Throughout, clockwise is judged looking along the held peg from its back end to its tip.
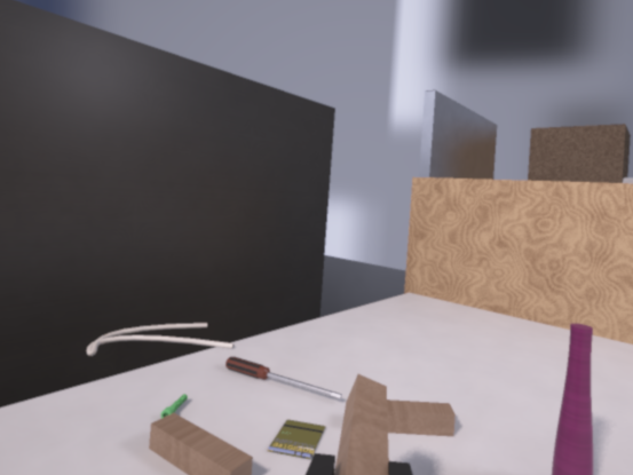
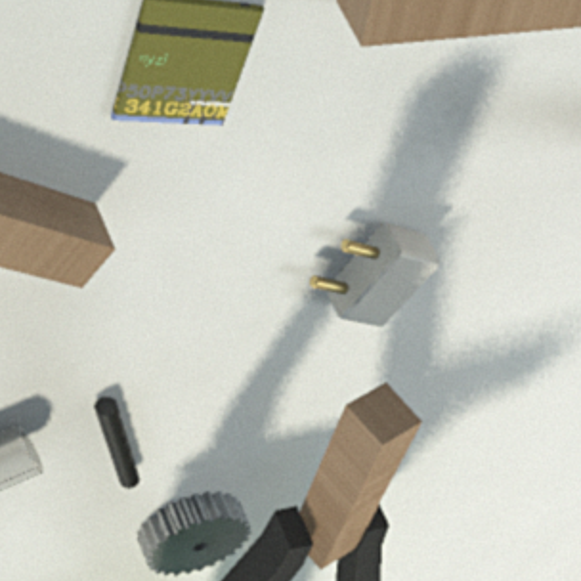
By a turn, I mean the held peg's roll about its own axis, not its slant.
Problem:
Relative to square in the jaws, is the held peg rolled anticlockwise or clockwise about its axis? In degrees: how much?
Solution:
Clockwise, 18.6°

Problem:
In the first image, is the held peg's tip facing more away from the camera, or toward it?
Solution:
Away

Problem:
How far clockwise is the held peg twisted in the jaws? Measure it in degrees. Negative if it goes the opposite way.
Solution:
+18.6
